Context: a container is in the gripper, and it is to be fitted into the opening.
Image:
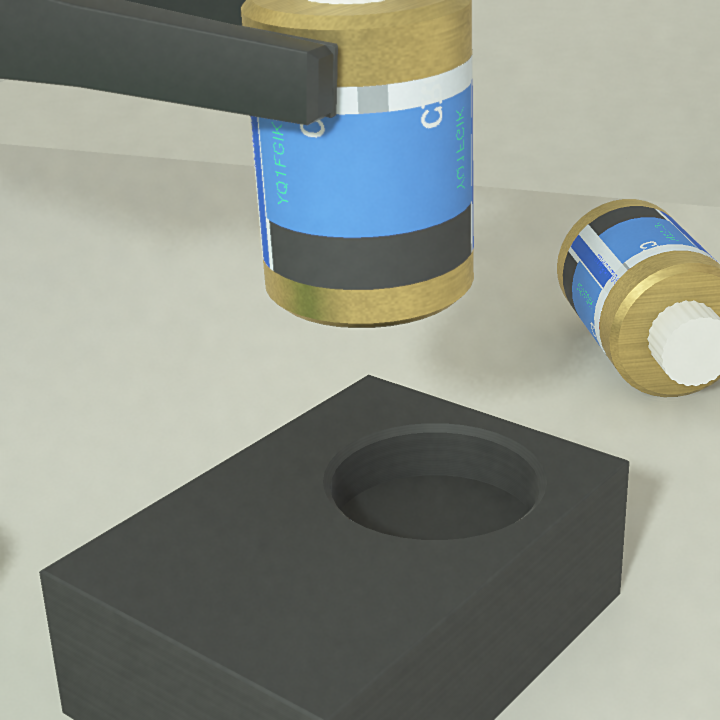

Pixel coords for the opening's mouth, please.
x=434, y=477
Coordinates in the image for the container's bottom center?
x=369, y=286
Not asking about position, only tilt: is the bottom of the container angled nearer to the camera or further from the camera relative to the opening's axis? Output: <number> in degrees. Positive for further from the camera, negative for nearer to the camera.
1.5
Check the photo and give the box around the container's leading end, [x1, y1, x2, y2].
[275, 249, 464, 328]
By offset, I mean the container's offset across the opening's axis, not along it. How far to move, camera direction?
4.9 mm toward the camera.
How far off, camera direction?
4.9 mm too far from the camera.
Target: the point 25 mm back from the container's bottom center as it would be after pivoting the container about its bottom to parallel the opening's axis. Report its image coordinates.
x=366, y=171
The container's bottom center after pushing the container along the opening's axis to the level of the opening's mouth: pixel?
x=374, y=466
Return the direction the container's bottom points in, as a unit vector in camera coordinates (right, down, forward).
[0.05, 0.88, 0.46]
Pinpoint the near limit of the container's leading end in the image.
x=368, y=328
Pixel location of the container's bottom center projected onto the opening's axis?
x=433, y=294
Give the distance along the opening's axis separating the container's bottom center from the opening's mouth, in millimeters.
43.9
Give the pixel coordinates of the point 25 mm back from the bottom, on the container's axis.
x=364, y=172
